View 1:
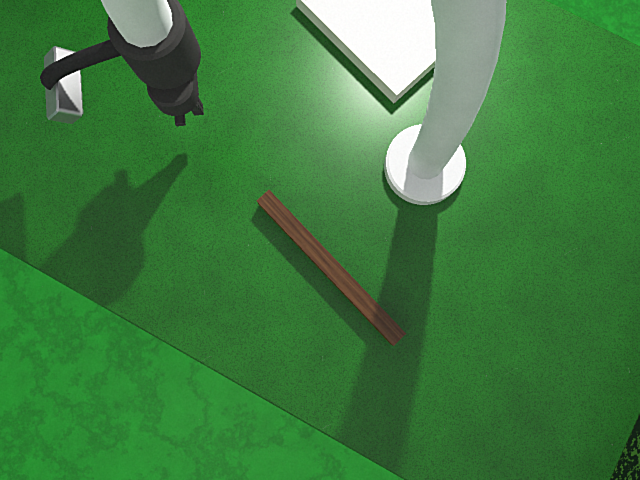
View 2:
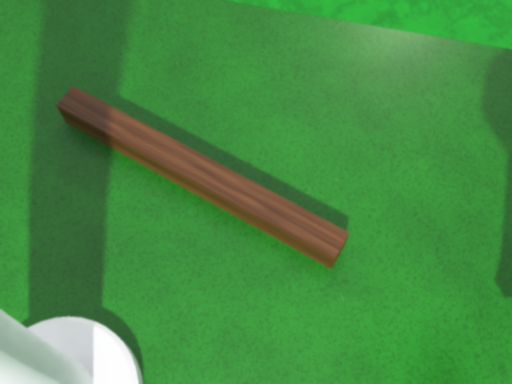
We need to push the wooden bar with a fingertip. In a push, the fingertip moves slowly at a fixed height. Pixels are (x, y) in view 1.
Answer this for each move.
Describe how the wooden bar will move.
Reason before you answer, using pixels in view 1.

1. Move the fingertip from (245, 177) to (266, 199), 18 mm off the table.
Center of mass: (329, 266)
The line of the push goes through the center of mass.
That leaves almost no lever to turn it.
Answer: It slides along with almost no turn.
